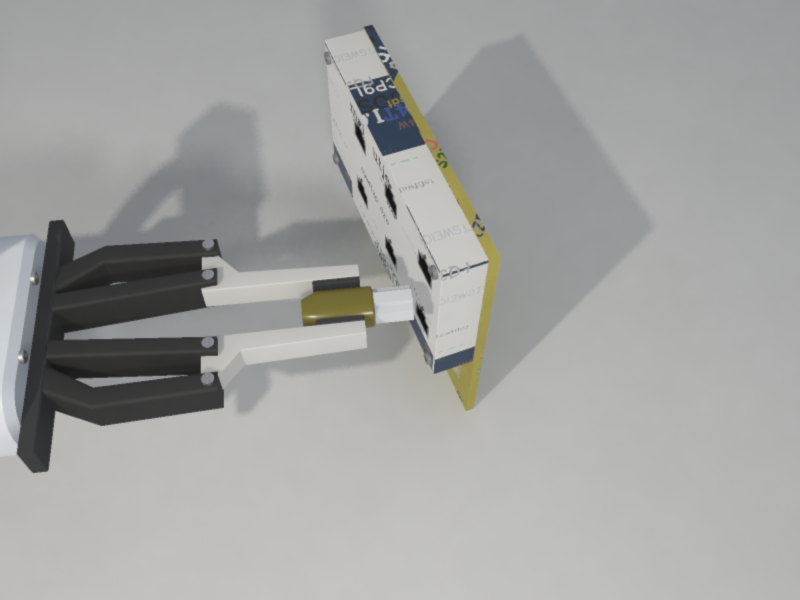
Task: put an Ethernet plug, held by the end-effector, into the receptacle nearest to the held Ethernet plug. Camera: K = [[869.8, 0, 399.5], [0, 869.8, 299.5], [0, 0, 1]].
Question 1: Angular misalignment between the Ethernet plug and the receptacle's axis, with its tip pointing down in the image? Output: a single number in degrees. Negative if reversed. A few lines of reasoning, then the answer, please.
Tip at (412, 302)
30 mm back along its center line: (334, 310)
If it were straight, that would be at (338, 326)
The difference has a component of 16.3 px up in the image
At about 2.64 px/mm, that's 16.3 / 2.64 = 6.2 mm
Its back end leans asin(6.2 / 30) = 12° that way, so its tip points down in the image
So: 12

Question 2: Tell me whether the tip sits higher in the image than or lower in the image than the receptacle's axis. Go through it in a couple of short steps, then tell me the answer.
Tip at (412, 302), receptacle at (424, 269)
Gap along the axis ≈ 9.2 mm
Pushed straight in, it lands at (434, 295)
Its miss has a component of 27.1 px down in the image
Scale that way ≈ 2.58 px/mm
Offset = 27.1 / 2.58 = 10.5 mm
So: lower

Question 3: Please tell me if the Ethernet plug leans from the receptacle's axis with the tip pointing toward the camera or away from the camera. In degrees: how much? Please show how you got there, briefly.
If it were straight, the Ethernet plug would be seen about 78° from end-on
It's seen about 85° from end-on
Its back end leans 85 - 78 = 7° away from the camera, so its tip points toward the camera
So: toward, 7 deg
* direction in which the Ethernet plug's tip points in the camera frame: [0.99, -0.10, 0.07]
